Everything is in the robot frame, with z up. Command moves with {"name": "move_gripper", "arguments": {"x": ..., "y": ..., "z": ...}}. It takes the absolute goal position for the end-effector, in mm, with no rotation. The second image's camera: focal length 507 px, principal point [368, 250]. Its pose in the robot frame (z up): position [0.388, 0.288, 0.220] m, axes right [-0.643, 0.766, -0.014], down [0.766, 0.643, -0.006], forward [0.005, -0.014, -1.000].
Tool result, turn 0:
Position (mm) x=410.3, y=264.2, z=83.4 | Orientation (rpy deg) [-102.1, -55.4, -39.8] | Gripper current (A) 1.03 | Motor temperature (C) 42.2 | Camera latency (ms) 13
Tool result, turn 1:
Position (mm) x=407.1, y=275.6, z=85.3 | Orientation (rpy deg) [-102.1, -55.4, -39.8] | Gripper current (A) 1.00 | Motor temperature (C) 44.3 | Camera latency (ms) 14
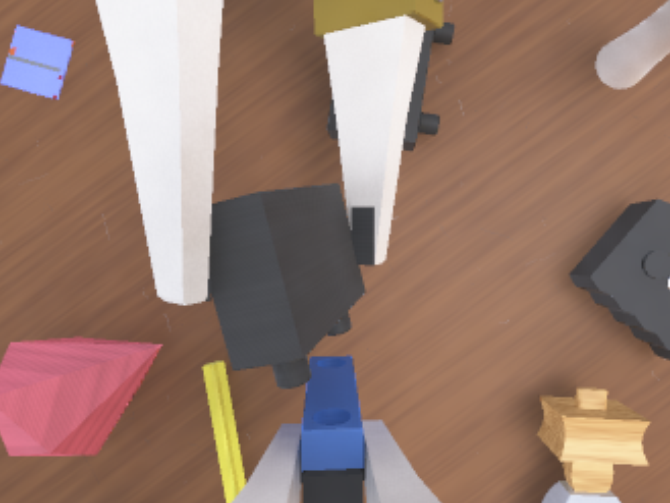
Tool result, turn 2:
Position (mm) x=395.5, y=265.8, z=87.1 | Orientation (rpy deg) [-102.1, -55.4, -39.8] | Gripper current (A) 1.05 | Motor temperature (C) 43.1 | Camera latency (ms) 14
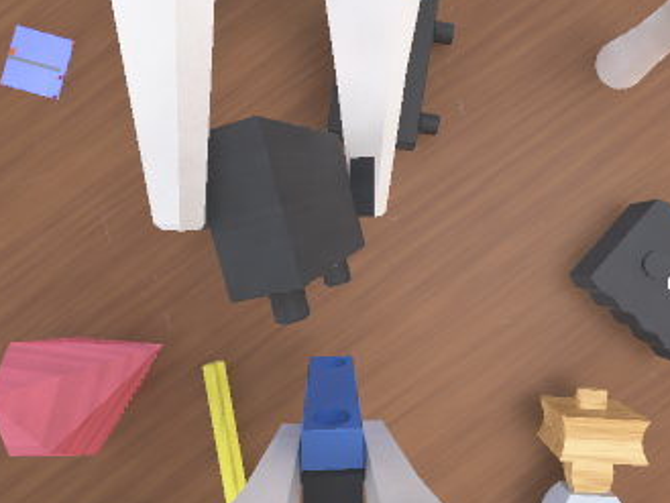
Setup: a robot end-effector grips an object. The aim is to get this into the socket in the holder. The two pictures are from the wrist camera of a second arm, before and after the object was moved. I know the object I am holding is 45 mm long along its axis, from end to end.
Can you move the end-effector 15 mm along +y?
{"name": "move_gripper", "arguments": {"x": 395.5, "y": 280.8, "z": 87.1}}

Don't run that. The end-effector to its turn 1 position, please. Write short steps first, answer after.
Now at x=395.5, y=265.8, z=87.1
Move by x=11.6, y=9.8, z=-1.8
x: 395.5 + 11.6 = 407.1
y: 265.8 + 9.8 = 275.6
z: 87.1 - 1.8 = 85.3
So: {"name": "move_gripper", "arguments": {"x": 407.1, "y": 275.6, "z": 85.3}}

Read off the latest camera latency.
14 ms
